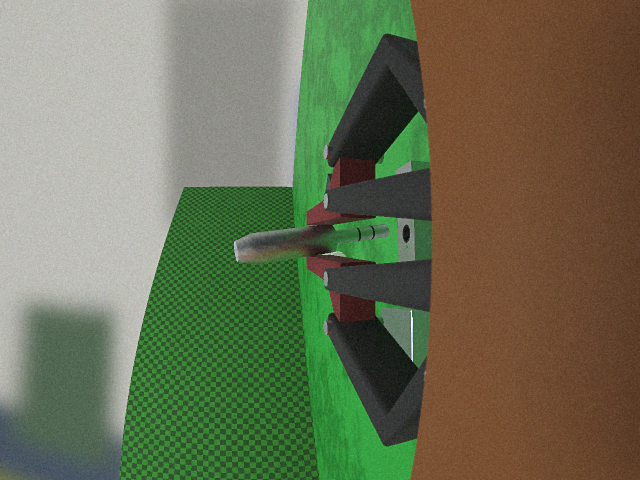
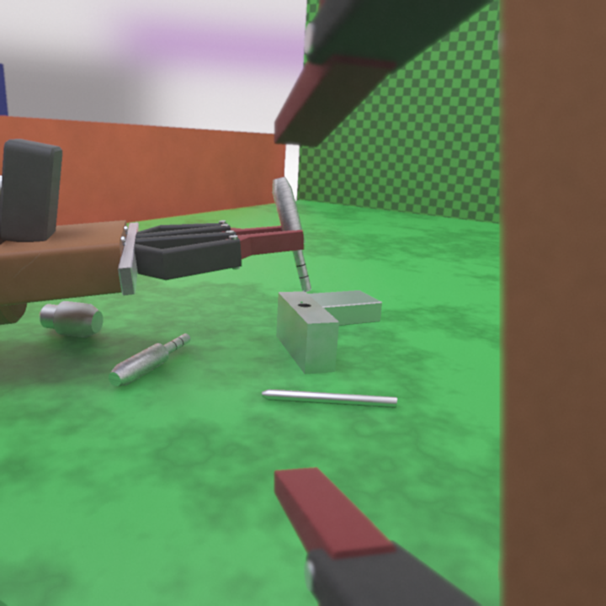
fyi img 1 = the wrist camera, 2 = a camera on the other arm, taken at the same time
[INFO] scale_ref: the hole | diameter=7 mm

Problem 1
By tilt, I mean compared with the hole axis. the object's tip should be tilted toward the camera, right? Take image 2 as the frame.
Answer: no
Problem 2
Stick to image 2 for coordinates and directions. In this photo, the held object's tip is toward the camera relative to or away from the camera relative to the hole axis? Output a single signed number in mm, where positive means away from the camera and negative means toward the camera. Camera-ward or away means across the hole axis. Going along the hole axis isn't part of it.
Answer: -1
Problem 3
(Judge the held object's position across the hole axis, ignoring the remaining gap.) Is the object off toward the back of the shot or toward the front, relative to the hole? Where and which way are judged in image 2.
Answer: Toward the front
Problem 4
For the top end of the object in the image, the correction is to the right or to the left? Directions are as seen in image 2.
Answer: right
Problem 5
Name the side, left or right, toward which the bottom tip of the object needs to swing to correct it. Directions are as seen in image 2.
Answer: left
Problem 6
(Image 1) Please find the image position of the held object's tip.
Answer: (386, 230)
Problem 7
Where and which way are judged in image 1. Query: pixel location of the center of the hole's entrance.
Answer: (406, 233)
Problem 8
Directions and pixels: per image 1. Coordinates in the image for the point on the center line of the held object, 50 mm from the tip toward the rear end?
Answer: (286, 244)
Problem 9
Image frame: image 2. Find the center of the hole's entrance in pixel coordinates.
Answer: (304, 305)
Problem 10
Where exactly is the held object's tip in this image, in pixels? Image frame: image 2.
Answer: (307, 290)
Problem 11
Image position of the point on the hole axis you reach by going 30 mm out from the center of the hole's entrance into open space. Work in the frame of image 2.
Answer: (307, 259)
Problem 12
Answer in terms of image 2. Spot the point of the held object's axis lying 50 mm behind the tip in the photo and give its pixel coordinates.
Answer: (288, 212)
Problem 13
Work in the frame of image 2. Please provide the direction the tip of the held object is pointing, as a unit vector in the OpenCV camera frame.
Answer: [0.24, 0.94, 0.23]
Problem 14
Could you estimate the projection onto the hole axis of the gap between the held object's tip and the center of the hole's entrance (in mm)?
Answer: 10 mm
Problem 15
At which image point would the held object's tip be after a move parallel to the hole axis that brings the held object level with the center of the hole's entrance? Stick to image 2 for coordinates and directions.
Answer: (306, 306)
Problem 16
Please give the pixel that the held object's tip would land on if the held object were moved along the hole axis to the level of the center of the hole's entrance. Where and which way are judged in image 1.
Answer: (405, 230)
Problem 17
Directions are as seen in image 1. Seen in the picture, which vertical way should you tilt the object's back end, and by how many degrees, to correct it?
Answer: Up, 7°
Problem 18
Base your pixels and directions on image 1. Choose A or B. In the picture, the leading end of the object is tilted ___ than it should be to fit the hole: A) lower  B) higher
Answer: B
